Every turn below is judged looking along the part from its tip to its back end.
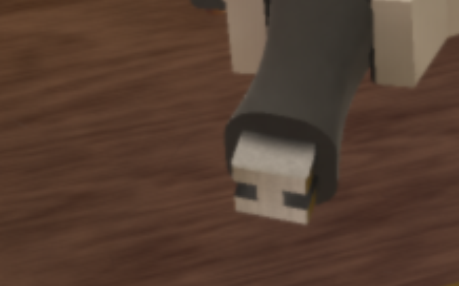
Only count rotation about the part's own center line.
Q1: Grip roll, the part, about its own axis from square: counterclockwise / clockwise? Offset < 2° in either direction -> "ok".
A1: Clockwise
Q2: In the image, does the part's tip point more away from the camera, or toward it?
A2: Toward
